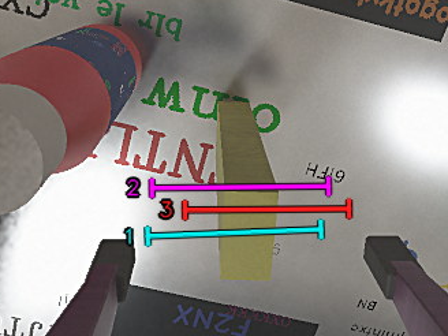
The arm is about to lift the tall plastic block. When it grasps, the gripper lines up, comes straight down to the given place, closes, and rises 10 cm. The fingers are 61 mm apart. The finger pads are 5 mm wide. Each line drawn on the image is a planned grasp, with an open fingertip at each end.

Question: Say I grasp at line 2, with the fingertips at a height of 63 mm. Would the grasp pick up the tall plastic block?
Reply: Yes.
